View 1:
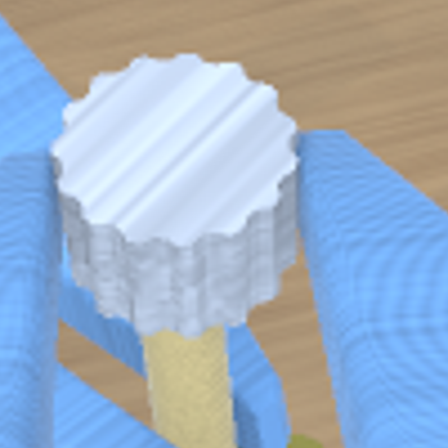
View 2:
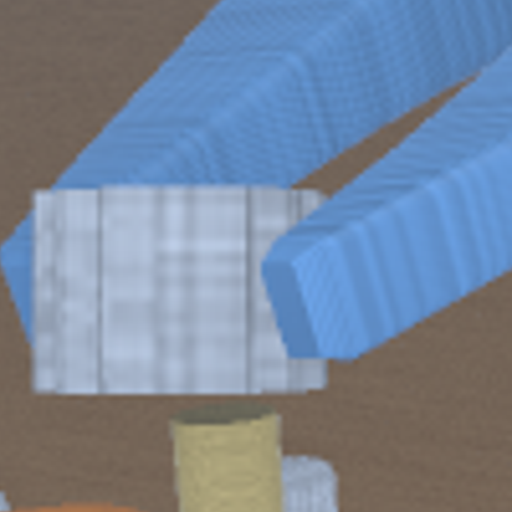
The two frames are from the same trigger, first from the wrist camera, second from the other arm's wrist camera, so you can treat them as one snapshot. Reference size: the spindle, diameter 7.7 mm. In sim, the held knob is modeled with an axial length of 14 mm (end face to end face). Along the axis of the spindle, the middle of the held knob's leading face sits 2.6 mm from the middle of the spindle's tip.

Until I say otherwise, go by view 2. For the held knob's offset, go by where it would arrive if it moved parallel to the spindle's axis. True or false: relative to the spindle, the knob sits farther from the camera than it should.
False
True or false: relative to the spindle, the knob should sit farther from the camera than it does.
True
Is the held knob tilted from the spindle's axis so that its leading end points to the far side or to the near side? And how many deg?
near side, 8°
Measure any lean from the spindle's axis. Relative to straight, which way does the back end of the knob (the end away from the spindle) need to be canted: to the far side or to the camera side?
Camera side
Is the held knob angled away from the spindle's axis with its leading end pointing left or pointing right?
left
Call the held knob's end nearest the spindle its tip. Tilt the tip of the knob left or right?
Right
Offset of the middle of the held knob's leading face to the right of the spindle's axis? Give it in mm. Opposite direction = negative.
-3.0
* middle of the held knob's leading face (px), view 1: [181, 240]
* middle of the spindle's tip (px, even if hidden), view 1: [178, 292]
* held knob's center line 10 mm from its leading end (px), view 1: [176, 172]
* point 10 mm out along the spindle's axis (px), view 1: [168, 212]
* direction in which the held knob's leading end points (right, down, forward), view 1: [0.01, 0.66, 0.75]
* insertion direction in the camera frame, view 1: [0.05, 0.77, 0.64]
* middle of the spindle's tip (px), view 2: [224, 413]
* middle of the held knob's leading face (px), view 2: [179, 388]
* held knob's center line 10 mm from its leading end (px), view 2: [179, 245]
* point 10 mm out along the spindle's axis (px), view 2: [212, 276]
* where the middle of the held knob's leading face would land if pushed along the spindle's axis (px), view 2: [183, 424]
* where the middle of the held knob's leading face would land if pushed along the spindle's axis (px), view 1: [184, 261]
